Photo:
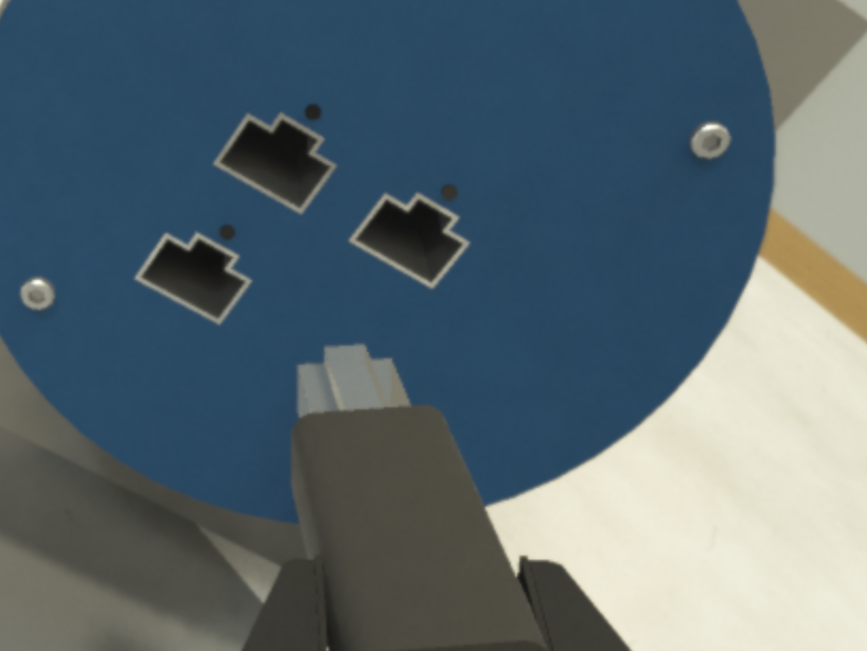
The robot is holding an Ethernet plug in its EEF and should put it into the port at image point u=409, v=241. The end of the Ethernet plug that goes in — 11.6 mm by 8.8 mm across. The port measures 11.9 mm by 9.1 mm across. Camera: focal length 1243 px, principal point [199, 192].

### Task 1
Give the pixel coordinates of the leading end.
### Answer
[343, 383]
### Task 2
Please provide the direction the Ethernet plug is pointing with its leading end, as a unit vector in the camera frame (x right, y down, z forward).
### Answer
[-0.07, -0.38, 0.92]
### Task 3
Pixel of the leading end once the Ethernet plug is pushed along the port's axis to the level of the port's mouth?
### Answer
[338, 330]
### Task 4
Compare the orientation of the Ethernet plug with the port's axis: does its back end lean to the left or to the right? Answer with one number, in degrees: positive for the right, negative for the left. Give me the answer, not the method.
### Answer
7
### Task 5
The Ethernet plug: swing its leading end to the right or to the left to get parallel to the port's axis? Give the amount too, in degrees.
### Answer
right, 7°
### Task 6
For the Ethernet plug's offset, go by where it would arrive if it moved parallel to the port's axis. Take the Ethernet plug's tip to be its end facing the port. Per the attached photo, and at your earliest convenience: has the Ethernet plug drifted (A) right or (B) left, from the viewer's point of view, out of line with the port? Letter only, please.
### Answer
B
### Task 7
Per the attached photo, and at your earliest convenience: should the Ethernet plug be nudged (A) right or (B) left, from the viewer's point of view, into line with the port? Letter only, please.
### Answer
A
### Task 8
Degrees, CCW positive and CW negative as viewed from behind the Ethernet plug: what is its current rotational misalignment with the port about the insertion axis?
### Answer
33°
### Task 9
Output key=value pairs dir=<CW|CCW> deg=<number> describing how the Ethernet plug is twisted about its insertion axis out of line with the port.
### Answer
dir=CCW deg=33
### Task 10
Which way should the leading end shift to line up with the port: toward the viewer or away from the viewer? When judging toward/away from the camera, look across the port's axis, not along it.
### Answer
toward
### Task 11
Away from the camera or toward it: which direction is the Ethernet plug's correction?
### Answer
Toward the camera.
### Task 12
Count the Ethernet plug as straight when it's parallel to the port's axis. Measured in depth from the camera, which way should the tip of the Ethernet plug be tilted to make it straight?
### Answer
Toward the camera
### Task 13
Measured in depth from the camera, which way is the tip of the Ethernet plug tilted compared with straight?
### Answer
Away from the camera
